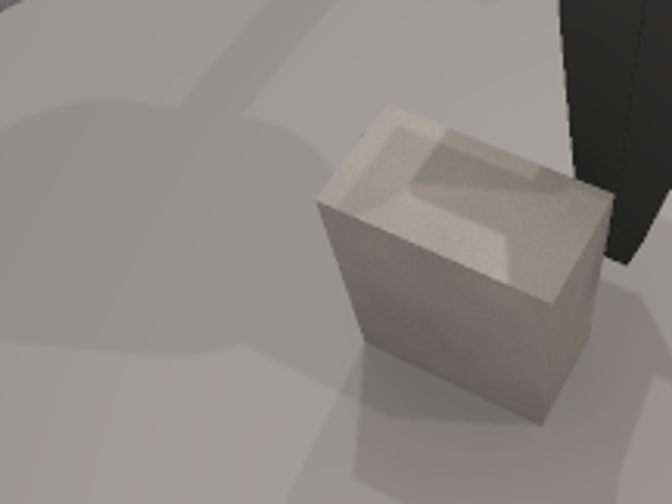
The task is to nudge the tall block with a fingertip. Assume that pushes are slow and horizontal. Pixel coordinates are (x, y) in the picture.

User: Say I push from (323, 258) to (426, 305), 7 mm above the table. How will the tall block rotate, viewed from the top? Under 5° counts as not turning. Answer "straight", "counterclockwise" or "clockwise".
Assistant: straight
